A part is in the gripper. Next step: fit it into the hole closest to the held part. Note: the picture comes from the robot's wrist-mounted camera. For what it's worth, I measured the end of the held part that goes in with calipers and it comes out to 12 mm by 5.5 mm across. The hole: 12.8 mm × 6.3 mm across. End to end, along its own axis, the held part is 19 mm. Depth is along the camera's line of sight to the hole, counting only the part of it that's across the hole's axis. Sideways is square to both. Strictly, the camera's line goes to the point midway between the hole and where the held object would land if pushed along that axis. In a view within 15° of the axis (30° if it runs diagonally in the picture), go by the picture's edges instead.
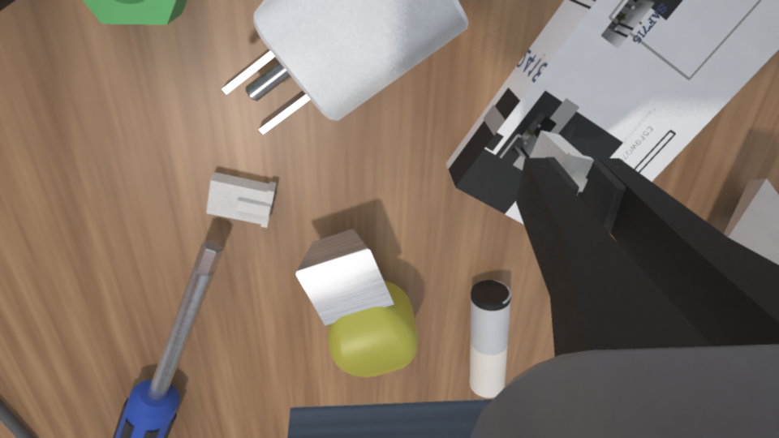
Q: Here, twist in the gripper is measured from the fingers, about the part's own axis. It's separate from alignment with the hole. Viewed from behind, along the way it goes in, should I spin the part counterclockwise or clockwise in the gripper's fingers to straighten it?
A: counterclockwise

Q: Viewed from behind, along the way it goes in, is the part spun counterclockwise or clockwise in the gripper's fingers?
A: clockwise

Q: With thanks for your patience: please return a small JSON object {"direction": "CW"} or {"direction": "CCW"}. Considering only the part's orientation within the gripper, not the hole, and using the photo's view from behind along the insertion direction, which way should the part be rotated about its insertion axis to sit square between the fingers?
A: {"direction": "CCW"}

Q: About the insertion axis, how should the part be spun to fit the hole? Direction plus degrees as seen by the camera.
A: CW 17°

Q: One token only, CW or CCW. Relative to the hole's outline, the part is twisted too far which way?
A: CCW

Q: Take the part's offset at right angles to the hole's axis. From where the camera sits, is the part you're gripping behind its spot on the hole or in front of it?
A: Behind

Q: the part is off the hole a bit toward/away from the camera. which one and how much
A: away, 1.9 mm
